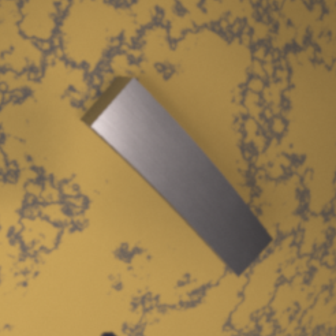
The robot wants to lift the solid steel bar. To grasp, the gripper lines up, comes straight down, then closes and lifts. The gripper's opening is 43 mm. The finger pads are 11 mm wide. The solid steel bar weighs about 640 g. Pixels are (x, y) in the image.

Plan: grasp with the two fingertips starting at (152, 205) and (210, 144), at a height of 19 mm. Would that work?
Yes.
